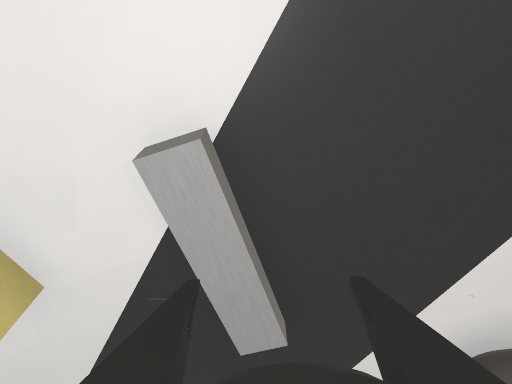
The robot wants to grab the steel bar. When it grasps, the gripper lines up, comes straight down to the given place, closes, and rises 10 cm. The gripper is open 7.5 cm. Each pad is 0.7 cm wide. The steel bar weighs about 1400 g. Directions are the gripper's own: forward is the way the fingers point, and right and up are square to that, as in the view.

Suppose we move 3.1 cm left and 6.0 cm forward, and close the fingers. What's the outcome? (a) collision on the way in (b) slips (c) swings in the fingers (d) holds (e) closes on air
c

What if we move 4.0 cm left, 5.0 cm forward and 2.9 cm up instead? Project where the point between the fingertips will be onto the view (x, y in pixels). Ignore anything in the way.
(204, 187)

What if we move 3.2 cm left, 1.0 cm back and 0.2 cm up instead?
(208, 296)

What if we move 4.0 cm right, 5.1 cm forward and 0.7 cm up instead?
(331, 214)

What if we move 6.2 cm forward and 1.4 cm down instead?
(268, 232)
